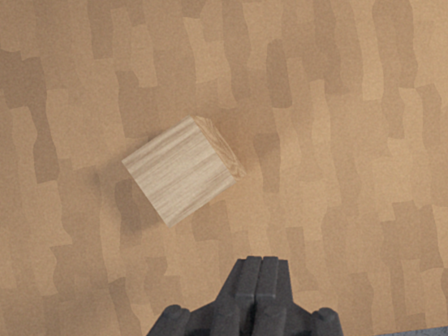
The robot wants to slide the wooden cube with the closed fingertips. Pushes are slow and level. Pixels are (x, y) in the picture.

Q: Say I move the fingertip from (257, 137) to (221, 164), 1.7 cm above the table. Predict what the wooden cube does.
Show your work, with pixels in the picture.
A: In the picture, it goes mostly left.
The center of mass is at (192, 167).
The push's line passes below the center of mass.
Pushing left, below the center of mass, turns it clockwise.
Answer: It slides, and turns clockwise by about 20° (seen from above).
